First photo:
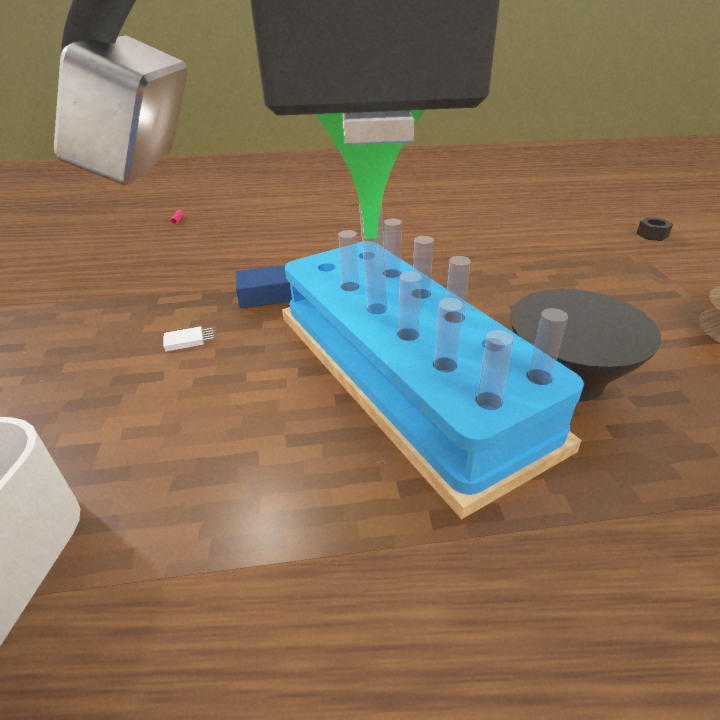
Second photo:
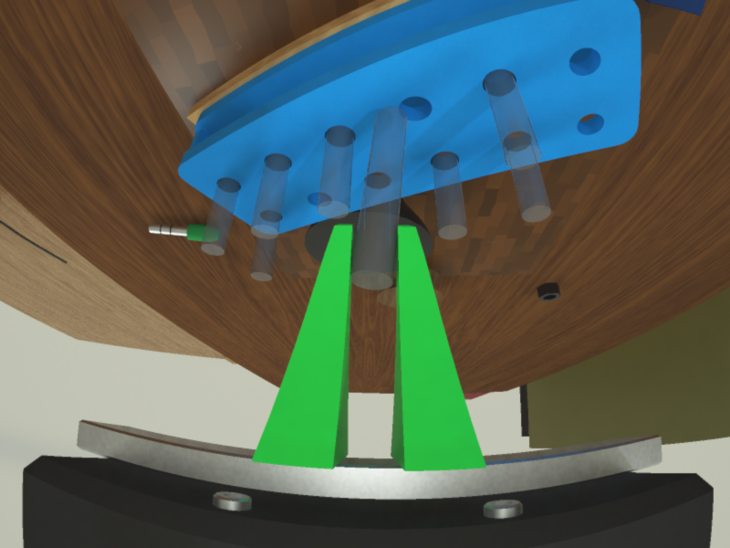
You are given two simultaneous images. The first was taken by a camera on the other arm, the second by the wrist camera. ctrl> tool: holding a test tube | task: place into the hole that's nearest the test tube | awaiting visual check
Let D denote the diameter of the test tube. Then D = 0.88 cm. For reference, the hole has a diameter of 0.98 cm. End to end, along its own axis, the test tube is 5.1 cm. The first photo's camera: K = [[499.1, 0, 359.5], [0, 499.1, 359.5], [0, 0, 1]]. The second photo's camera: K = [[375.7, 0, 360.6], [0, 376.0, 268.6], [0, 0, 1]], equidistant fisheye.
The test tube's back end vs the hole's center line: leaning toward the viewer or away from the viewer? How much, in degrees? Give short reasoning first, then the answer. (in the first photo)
Tip at (377, 308)
30 mm back along its center line: (373, 250)
If it were straight, that would be at (376, 247)
The difference has a component of 3.0 px toward the viewer
At about 1.03 px/mm, that's 3.0 / 1.03 = 2.9 mm
Its back end leans asin(2.9 / 30) = 6° that way, so its tip points away from the viewer
=> toward, 6 degrees
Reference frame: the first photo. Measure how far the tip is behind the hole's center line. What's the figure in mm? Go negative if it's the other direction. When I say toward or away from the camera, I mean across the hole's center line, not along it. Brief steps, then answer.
The first photo: tip at (377, 308), hole at (377, 308)
The second photo: tip at (391, 117), hole at (415, 109)
Let g be the gap along the axis, d the offset away from the first photo's camera, and s the offset to the right in the first photo
s ≈ 0.2 mm
In the first photo it looks 0.1 mm out along the axis: 0.85 g + 0.52 d = 0.1
In the second photo it looks -6.8 mm across the axis (right is positive): 0.98 d - 0.22 s = -6.8
Solving: g = 4.3 mm, d = -6.9 mm
=> -6.9
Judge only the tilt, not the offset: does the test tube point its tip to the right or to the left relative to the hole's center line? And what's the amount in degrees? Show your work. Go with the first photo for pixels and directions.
Tip at (377, 308)
30 mm back along its center line: (373, 250)
If it were straight, that would be at (376, 247)
The difference has a component of 3.3 px to the left
At about 2.39 px/mm, that's 3.3 / 2.39 = 1.4 mm
Its back end leans asin(1.4 / 30) = 3° that way, so its tip points to the right
=> right, 3 degrees
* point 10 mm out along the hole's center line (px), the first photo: (376, 290)
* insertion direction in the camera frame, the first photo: [0.03, 0.79, 0.61]
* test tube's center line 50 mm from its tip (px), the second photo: (371, 274)
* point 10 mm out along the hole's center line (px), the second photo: (417, 132)
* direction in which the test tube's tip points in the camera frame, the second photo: [0.13, -0.88, 0.46]
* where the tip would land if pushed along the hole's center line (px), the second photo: (391, 107)
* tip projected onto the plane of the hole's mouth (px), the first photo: (377, 316)
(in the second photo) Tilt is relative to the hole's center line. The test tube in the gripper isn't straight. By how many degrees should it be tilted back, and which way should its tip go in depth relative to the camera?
4°, tip toward the camera
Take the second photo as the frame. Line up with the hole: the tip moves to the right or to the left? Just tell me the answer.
right
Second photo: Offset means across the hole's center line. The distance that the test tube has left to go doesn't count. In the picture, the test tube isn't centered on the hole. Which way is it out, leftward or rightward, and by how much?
Leftward, 6.9 mm
